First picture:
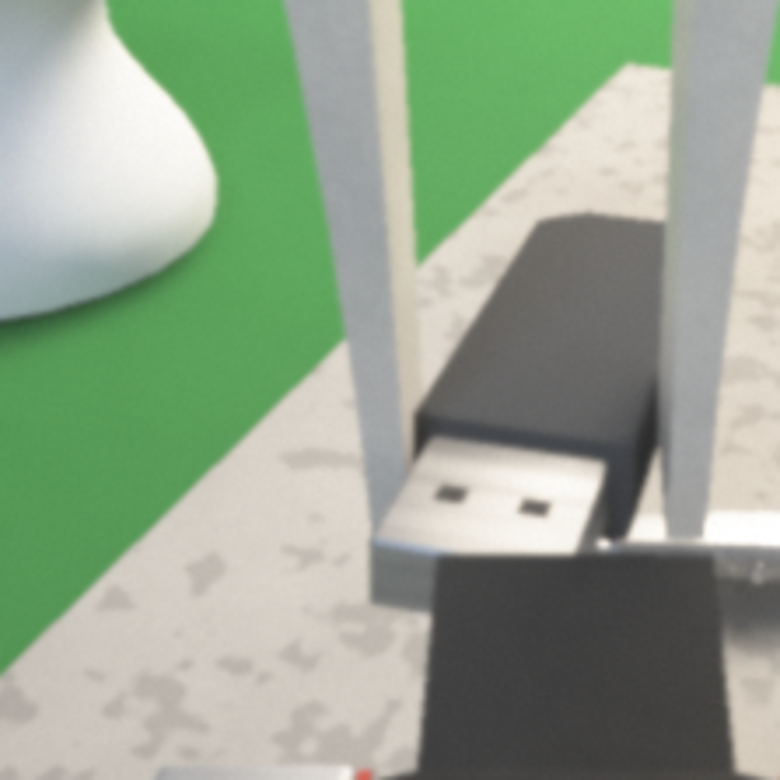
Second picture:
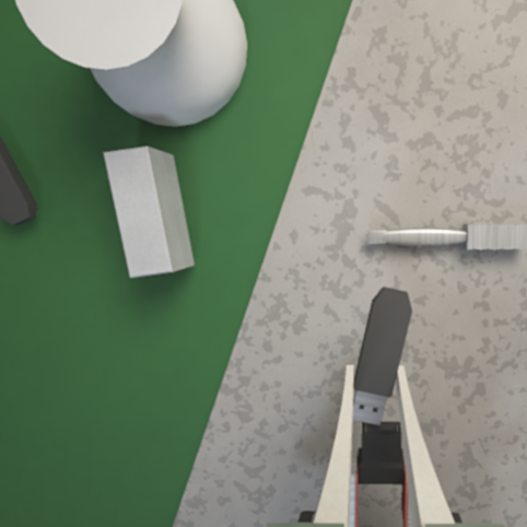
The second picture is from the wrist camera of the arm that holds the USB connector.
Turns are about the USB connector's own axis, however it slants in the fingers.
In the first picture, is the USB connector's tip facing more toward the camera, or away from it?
toward

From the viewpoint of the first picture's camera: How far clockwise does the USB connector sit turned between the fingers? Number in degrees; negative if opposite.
2
